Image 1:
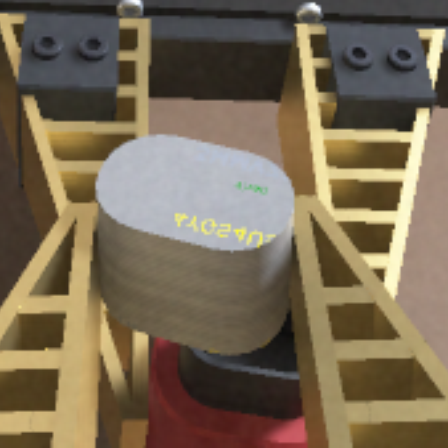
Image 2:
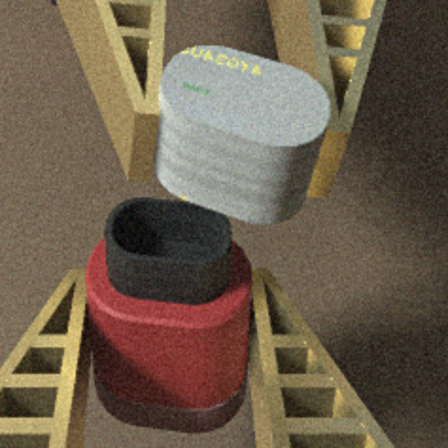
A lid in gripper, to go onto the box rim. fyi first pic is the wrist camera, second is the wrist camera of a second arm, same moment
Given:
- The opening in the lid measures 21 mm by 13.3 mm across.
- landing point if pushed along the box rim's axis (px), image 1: (186, 340)
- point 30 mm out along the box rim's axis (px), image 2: (165, 74)
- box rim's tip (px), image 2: (168, 229)
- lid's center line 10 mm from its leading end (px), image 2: (238, 125)
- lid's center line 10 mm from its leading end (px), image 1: (194, 231)
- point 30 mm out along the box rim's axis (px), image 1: (289, 174)
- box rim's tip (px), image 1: (258, 328)
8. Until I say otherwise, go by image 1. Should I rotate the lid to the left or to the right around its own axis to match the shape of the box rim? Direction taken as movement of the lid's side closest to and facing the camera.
right
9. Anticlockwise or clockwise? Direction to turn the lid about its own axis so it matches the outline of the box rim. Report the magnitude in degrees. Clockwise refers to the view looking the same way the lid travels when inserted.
12 degrees anticlockwise
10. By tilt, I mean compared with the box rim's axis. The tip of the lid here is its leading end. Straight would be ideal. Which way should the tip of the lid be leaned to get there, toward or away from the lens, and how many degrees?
Away from the lens, 6°
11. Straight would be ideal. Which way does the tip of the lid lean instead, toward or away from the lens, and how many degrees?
Toward the lens, 6°
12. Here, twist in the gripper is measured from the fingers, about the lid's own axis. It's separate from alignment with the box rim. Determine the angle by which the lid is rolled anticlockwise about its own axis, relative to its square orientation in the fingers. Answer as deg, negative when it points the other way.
-19
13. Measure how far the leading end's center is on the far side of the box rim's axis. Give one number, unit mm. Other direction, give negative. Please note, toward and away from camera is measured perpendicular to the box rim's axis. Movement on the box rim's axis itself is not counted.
-4
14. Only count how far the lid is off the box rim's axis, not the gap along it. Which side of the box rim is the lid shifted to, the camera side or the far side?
The camera side, 4 mm.
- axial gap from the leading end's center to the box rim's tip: 10 mm
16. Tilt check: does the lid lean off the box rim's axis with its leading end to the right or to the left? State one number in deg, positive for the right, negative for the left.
6
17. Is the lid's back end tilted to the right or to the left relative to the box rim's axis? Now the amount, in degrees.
6 degrees left
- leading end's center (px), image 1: (193, 290)
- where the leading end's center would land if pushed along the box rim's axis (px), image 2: (228, 219)
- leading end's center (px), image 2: (230, 171)
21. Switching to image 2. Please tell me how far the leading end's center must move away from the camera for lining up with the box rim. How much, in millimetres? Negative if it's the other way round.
-2
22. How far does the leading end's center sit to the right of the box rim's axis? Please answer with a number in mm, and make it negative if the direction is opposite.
10
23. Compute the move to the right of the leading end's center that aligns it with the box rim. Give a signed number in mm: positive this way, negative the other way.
-10
